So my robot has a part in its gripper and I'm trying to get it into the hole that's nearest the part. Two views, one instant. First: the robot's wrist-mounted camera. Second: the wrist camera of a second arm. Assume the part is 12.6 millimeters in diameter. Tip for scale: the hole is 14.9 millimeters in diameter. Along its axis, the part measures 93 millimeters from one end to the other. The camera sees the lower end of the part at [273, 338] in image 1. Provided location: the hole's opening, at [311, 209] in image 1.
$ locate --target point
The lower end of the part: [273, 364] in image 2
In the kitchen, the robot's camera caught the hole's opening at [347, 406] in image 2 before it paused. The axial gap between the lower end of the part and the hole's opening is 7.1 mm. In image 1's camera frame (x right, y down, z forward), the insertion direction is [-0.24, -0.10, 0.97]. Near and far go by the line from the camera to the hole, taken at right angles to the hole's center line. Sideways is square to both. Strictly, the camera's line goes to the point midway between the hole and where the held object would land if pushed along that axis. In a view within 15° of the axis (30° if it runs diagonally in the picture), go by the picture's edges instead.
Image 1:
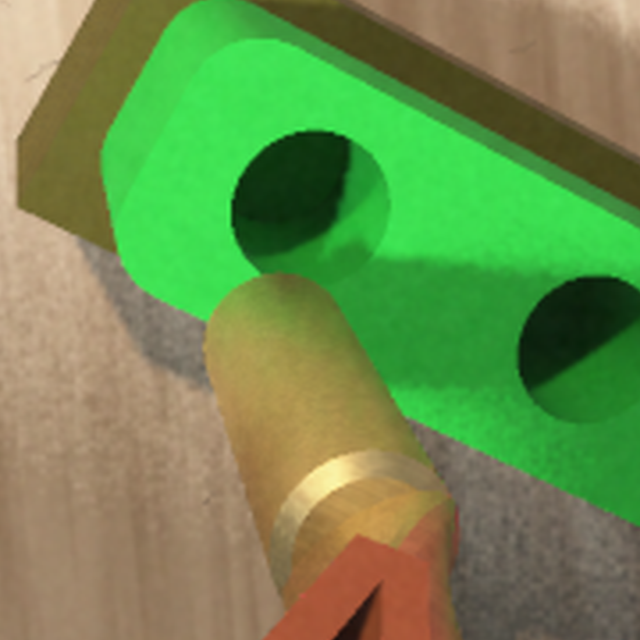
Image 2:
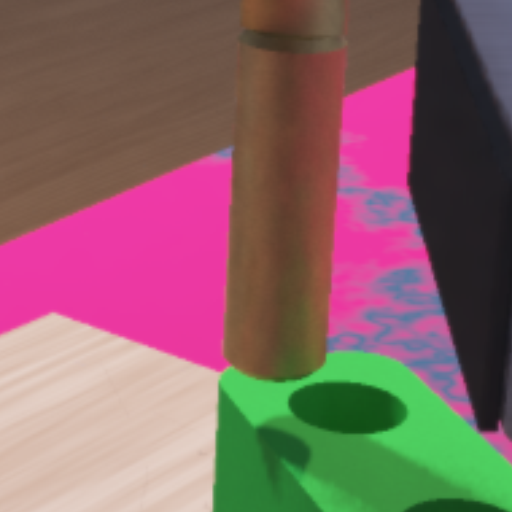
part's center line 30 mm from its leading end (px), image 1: [335, 477]
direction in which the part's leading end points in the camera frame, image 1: [-0.24, -0.10, 0.97]
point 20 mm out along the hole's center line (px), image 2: [358, 256]
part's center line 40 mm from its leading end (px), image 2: [292, 45]
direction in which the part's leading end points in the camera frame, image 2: [-0.03, 0.97, 0.25]
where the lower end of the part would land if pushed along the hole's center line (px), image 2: [270, 417]
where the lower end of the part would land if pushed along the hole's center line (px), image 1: [262, 313]

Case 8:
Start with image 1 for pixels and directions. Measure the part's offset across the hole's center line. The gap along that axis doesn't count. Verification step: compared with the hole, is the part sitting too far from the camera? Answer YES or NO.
YES

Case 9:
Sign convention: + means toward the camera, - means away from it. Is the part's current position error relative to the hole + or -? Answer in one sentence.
The error is -.

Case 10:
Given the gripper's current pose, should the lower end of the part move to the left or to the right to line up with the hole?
right

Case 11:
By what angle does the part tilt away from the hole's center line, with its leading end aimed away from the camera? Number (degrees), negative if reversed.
0

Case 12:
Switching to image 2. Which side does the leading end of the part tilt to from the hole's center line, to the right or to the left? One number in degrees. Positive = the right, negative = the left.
0
